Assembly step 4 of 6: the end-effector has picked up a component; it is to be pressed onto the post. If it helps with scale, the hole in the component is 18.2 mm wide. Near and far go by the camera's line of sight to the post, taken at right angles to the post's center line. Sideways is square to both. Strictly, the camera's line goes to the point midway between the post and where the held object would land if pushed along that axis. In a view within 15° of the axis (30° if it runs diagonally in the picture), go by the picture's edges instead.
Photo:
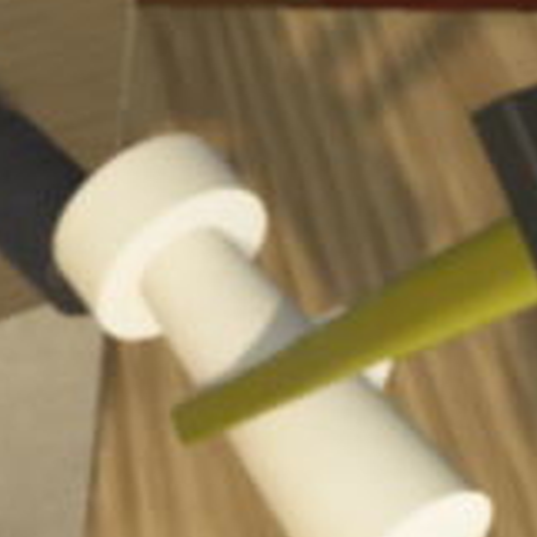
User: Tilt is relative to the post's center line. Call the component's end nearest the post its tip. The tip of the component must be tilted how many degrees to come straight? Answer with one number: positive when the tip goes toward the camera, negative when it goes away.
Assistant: -8.0°
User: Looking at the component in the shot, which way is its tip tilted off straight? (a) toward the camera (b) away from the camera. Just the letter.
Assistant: a
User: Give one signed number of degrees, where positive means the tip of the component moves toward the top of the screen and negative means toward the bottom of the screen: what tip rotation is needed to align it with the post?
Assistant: -7.9
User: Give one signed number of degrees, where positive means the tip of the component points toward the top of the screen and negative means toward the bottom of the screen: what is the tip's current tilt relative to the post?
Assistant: 7.9
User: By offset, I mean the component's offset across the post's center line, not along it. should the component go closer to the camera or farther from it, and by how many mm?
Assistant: farther from the camera, 11.5 mm
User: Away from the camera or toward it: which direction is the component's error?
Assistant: Toward the camera.
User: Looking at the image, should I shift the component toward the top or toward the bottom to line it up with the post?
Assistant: Shift it toward the bottom of the image.
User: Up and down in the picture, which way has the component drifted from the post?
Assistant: Up
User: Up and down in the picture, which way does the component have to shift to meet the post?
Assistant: Down
